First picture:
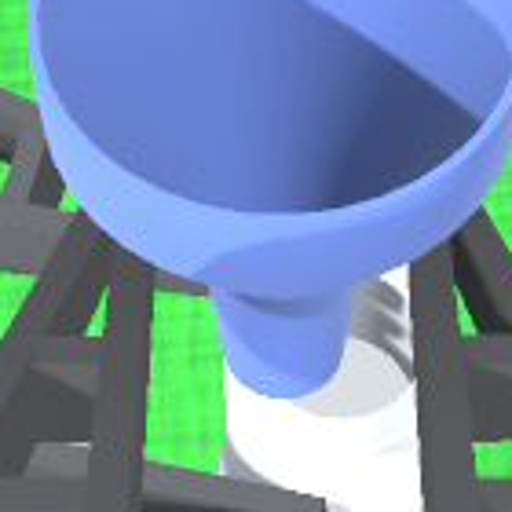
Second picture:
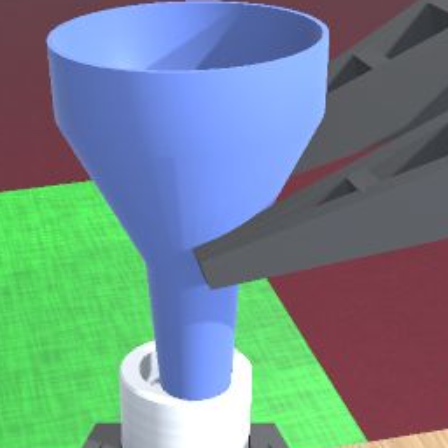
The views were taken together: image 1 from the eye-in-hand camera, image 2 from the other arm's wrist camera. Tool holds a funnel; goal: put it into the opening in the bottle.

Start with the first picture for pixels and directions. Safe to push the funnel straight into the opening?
Not yet. Swing the funnel's back end 2.0° towards the camera, pivoting on its tip. Move the funnel 5.4 mm right and 0.6 mm away from the camera. Then guide it straight in.

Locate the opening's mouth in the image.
(339, 342)

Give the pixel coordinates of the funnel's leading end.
(283, 343)

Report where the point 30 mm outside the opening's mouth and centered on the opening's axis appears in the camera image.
(348, 190)

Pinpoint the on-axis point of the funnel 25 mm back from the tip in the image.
(282, 211)

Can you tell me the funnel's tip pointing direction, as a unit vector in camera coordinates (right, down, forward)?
[0.00, 0.54, 0.84]

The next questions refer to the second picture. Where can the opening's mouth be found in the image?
(185, 367)

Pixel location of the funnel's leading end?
(195, 381)

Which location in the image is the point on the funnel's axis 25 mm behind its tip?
(192, 240)

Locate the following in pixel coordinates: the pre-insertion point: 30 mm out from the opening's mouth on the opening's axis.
(187, 198)

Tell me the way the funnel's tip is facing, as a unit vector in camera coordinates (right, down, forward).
[0.03, 0.81, 0.58]

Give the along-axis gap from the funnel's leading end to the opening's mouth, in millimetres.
0.6

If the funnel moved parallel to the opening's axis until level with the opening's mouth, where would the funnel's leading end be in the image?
(195, 384)

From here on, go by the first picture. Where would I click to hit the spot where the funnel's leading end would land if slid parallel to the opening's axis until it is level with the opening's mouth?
(283, 346)

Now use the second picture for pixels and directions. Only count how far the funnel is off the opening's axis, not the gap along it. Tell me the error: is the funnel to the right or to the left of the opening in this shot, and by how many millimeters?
To the right, 1.7 millimeters
